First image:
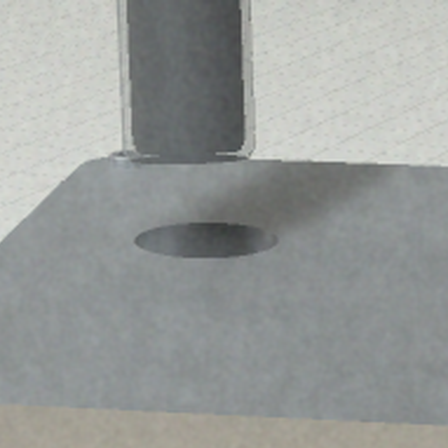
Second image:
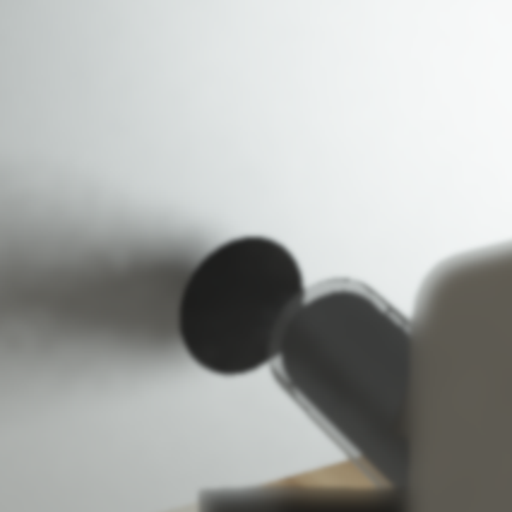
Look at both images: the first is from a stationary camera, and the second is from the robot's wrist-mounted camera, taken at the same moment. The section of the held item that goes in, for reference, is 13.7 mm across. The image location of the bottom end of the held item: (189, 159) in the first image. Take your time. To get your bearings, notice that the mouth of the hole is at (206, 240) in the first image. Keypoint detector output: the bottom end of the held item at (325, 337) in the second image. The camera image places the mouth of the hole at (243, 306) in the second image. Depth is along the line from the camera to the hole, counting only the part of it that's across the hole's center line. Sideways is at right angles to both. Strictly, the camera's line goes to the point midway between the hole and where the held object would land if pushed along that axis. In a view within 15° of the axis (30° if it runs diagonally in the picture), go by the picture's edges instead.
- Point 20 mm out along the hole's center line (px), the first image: (204, 51)
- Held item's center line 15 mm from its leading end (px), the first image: (183, 11)
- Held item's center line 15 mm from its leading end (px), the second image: (393, 399)
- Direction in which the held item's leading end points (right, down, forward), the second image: [-0.40, -0.49, 0.78]
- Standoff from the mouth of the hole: 9.5 mm
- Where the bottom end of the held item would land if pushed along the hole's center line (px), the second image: (276, 307)
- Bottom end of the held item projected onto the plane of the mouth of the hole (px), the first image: (190, 249)
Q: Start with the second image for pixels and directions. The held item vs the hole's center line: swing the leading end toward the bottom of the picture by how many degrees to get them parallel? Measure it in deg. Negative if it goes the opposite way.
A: 7
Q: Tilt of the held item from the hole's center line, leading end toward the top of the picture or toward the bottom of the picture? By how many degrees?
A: Up, 7 deg
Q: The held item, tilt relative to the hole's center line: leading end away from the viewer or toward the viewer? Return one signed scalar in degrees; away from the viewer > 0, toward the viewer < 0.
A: 4
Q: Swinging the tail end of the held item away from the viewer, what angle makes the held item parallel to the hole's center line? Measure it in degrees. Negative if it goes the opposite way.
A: 4
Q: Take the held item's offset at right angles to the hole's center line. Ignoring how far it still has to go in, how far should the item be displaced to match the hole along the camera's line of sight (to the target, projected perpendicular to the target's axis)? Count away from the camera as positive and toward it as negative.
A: -3.9 mm
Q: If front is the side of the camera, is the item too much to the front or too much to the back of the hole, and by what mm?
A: Too much to the back, 3.9 mm.
